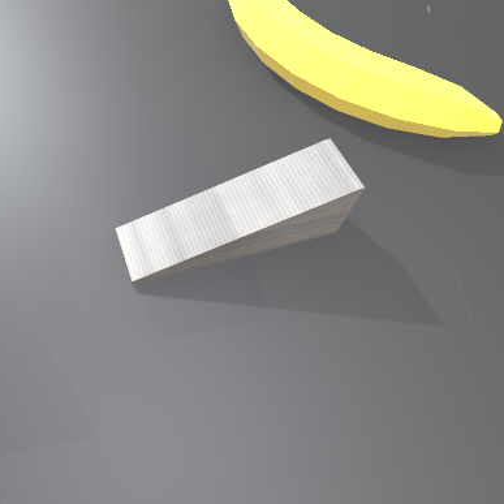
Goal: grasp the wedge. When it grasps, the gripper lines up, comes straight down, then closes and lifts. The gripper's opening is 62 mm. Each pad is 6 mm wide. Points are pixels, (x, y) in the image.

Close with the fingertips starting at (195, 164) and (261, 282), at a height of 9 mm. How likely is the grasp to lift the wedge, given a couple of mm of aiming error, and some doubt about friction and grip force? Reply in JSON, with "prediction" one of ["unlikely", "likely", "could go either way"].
{"prediction": "likely"}
